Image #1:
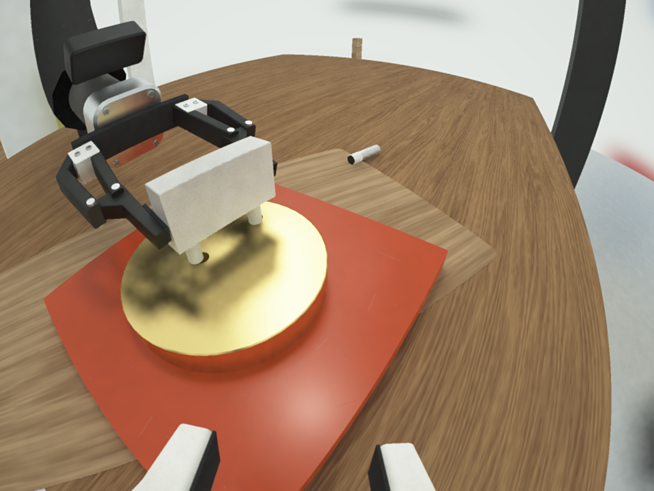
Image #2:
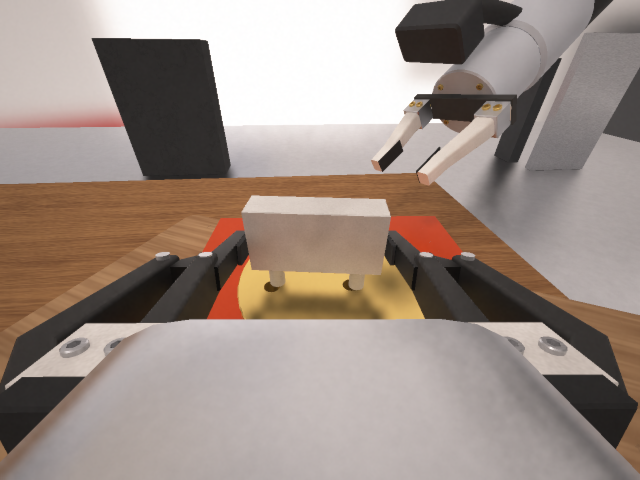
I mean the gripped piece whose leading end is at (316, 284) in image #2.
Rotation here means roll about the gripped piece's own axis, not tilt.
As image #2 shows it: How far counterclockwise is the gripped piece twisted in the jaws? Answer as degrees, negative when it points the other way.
-4
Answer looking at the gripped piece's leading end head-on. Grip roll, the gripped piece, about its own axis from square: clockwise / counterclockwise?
counterclockwise
